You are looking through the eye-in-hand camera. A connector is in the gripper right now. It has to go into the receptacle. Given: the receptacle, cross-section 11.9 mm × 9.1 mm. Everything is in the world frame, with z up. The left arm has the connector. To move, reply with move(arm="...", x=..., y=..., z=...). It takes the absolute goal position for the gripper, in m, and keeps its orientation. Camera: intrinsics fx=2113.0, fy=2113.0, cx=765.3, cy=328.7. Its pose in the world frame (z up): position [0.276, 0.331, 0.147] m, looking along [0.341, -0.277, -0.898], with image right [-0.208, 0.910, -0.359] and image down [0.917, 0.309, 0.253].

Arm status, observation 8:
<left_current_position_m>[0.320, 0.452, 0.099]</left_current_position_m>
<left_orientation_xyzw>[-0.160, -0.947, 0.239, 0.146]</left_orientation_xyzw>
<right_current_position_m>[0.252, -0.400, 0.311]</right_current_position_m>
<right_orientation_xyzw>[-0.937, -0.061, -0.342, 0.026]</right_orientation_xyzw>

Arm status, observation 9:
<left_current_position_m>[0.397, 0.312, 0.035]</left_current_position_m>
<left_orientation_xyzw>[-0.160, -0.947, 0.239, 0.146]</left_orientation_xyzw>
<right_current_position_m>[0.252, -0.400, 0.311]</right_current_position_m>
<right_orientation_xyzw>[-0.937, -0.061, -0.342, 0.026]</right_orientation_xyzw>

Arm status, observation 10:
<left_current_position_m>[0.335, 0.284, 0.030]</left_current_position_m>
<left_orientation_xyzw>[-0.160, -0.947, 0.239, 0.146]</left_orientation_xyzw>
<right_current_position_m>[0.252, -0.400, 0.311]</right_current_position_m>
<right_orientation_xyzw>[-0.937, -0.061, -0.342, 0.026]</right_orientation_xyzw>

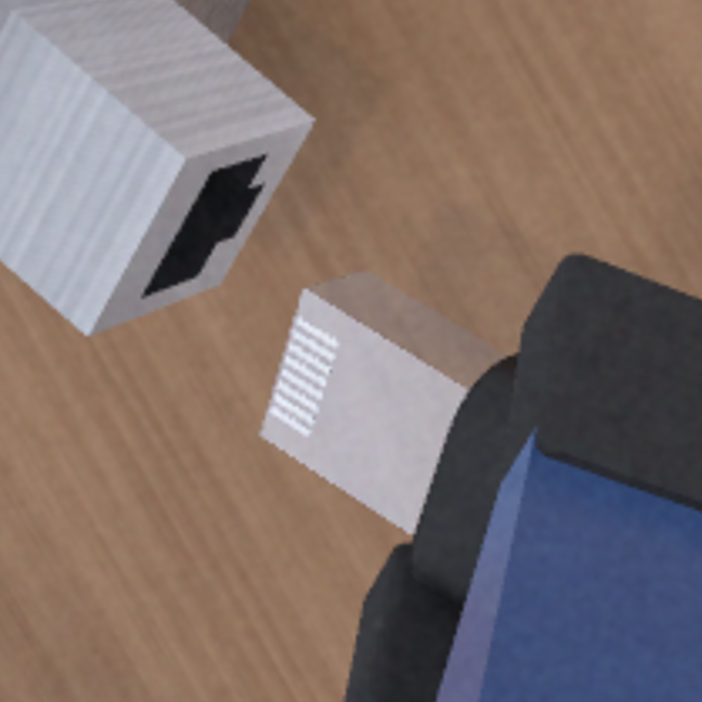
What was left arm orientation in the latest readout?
[-0.160, -0.947, 0.239, 0.146]
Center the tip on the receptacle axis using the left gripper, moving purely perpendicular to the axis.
move(arm="left", x=0.335, y=0.284, z=0.026)
